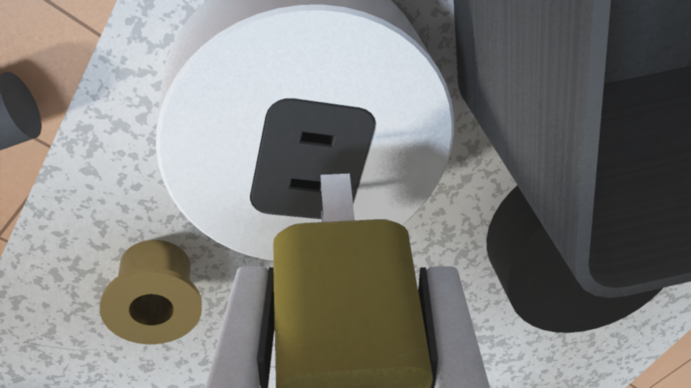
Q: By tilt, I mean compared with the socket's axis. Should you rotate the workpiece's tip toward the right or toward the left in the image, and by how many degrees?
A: Toward the left, 7°
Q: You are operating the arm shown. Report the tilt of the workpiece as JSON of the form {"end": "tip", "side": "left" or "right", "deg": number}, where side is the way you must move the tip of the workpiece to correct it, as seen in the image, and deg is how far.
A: {"end": "tip", "side": "left", "deg": 7}
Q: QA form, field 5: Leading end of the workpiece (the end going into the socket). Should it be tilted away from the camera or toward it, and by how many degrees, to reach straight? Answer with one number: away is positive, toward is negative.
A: 14°
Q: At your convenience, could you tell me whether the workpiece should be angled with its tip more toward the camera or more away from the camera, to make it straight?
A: Away
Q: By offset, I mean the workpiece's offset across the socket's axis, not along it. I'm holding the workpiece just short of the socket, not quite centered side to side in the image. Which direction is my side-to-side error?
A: Rightward.
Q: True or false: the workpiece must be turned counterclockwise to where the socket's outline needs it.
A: False
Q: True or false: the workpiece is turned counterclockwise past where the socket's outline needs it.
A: True
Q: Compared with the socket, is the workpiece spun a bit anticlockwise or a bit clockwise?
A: anticlockwise
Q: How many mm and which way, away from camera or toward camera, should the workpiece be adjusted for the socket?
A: 4.1 mm toward the camera.
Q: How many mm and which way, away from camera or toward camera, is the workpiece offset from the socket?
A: 4.1 mm away from the camera.
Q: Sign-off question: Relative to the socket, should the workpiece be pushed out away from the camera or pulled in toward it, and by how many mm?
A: In toward the camera, 4.1 mm
